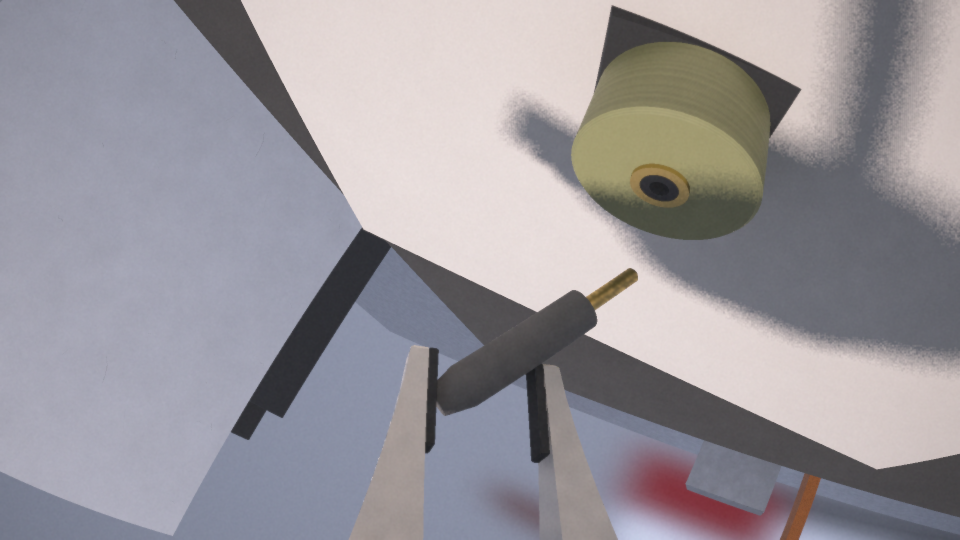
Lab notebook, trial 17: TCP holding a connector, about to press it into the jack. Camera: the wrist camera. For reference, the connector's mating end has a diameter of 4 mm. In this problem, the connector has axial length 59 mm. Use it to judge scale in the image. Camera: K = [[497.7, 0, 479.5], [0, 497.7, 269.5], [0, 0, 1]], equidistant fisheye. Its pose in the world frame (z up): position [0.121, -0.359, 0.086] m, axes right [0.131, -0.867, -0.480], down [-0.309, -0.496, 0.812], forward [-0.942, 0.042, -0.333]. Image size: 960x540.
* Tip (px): (634, 273)
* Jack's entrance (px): (659, 188)
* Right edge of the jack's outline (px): (669, 191)
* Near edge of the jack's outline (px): (660, 182)
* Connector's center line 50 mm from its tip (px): (471, 381)
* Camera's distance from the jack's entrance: 10.3 cm
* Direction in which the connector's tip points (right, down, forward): [0.82, -0.46, 0.33]
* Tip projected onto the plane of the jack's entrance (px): (637, 261)
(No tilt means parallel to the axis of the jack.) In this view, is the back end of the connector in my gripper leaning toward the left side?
Yes
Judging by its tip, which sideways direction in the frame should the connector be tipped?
Left
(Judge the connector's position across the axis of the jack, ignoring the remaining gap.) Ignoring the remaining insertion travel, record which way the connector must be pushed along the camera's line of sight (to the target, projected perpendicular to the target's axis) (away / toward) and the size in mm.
Toward, 33 mm
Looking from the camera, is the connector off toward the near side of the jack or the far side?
Far side
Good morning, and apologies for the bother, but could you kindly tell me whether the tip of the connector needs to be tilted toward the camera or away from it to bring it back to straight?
Toward
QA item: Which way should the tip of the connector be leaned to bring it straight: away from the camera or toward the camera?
The tip should be leaned 13.5° toward the camera.
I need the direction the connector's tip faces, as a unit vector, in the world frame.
[-0.06, -0.47, -0.88]
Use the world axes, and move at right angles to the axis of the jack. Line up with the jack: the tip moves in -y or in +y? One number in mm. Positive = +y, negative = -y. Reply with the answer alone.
10
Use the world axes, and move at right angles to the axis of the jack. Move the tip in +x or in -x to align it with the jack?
+x
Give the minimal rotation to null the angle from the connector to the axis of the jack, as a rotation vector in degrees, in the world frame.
[33, -3, -1]
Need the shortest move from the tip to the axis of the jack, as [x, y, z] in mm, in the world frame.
[31.3, 9.9, 0.3]
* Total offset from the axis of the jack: 33 mm
